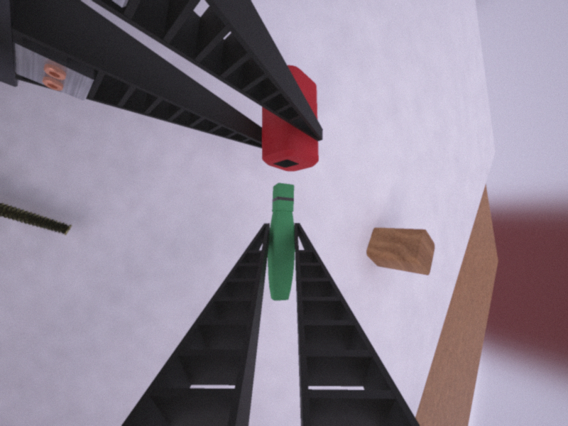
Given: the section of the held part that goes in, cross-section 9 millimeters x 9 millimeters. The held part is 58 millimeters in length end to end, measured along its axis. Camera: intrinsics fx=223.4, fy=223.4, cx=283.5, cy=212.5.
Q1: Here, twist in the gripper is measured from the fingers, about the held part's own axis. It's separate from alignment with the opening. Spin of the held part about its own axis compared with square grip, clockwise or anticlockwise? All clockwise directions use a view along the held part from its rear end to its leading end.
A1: Clockwise
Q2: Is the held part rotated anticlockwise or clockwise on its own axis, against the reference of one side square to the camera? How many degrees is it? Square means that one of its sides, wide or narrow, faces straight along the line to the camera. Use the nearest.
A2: Hard to tell from this view: probably between 37 degrees clockwise and 9 degrees clockwise. A closer look or another angle would help.
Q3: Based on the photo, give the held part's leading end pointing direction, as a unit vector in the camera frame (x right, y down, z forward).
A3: [0.03, -0.99, 0.13]
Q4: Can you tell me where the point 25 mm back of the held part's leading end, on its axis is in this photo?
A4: (281, 232)
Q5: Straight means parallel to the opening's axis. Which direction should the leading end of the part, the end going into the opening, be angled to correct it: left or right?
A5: left
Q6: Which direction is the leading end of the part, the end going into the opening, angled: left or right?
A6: right
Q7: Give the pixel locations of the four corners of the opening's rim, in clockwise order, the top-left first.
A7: (272, 163), (287, 159), (299, 164), (285, 168)
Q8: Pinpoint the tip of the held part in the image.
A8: (283, 185)
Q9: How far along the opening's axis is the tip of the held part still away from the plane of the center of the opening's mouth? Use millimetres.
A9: 11 mm
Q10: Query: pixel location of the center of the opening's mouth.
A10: (286, 163)
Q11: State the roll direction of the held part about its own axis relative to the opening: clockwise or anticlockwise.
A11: Anticlockwise
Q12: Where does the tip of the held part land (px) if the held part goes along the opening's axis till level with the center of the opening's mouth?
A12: (283, 165)
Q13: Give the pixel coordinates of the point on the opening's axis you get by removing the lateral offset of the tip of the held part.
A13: (286, 184)
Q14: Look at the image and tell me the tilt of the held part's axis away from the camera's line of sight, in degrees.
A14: 76
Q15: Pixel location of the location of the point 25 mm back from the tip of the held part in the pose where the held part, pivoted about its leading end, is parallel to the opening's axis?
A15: (283, 232)
